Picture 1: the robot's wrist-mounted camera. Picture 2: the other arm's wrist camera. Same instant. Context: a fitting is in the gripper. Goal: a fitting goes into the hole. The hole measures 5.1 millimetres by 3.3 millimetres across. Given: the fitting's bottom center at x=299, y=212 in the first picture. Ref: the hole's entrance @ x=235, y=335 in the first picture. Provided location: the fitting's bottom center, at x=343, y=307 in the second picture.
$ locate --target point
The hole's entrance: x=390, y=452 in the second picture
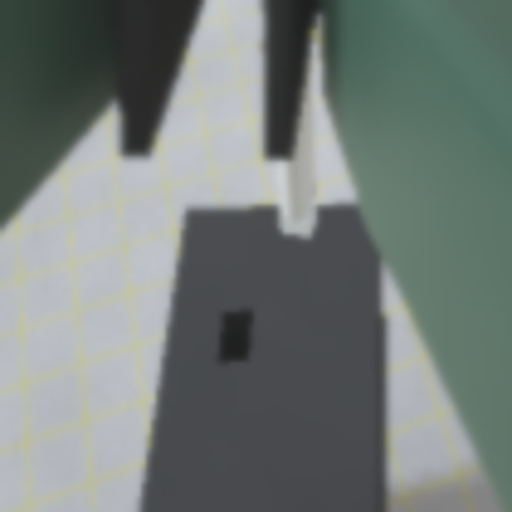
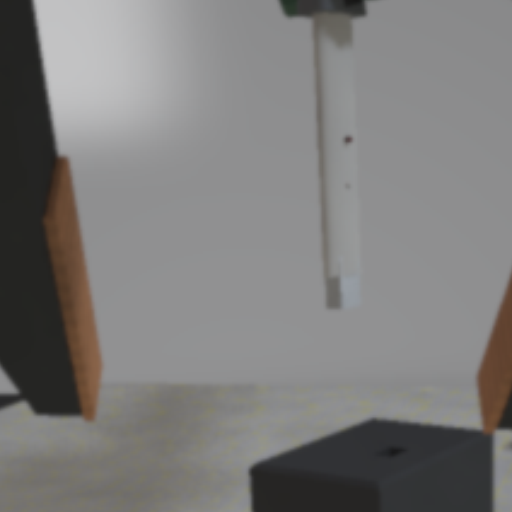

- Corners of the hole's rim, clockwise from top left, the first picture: x=222, y=311, x=253, y=310, x=248, y=361, x=217, y=362
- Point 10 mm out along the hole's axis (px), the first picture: x=229, y=283
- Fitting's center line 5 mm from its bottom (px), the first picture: x=298, y=181
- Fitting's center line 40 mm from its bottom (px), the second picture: x=332, y=20
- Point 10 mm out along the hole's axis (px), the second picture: x=388, y=387
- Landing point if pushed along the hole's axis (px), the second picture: x=349, y=446
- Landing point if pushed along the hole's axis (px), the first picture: x=307, y=332

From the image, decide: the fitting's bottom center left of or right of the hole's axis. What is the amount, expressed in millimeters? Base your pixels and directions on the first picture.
Right, 7.4 mm

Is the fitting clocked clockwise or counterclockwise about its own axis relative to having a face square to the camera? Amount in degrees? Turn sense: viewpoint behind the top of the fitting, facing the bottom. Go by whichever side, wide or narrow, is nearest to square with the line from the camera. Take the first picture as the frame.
Clockwise, 9°

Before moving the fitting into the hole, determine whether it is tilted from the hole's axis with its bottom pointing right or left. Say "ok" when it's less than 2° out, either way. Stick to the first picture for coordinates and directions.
ok

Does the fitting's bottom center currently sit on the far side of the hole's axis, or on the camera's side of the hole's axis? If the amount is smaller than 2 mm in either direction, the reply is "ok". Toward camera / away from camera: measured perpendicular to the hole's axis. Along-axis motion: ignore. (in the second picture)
Far side

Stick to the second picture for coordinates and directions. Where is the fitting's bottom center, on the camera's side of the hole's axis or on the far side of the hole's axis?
Far side
